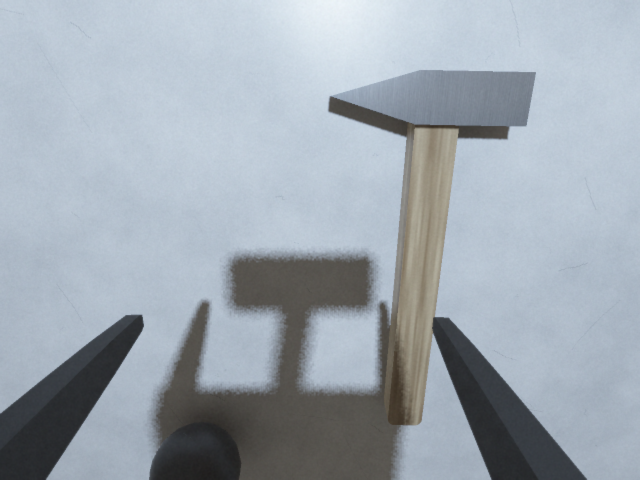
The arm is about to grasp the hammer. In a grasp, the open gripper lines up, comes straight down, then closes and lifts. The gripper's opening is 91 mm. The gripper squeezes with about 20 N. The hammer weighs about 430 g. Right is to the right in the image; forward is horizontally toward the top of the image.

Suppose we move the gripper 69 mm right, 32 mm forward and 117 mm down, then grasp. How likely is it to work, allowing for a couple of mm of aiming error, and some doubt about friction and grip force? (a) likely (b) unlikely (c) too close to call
a

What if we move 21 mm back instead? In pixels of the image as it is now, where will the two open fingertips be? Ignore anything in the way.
[152, 375] and [426, 378]

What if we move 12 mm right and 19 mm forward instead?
[173, 265] and [477, 267]
